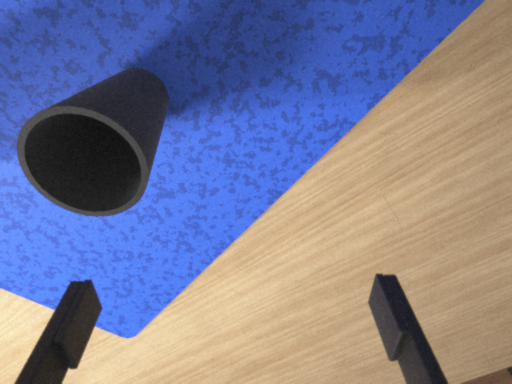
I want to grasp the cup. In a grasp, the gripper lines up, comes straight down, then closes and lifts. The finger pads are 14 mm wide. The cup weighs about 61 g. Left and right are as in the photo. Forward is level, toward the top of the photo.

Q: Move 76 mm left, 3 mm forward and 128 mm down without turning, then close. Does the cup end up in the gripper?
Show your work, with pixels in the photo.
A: Open fingertips: (47, 128) and (189, 126)
Their height above the table: 62 mm
Way in: clear.
The fingers overlap it by 48 mm from their tips.
Width at the pads: 59 mm
Once gripped, the pads press on it head-on.
Weight: about 61 g
Center of mass: (118, 124), 2 mm horizontally from the middle of where it's gripped
The pads can hold that.
Answer: Yes.

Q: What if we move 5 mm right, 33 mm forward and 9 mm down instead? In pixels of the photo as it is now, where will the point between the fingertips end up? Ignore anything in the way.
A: (250, 188)

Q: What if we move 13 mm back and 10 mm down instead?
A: (237, 292)

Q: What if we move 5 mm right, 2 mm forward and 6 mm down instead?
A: (252, 272)

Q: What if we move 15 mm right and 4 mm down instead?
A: (282, 279)

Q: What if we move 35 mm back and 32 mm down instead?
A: (238, 287)

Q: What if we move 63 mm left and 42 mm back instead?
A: (76, 366)

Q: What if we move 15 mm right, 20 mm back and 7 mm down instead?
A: (279, 310)

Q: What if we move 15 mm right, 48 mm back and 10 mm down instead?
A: (275, 347)
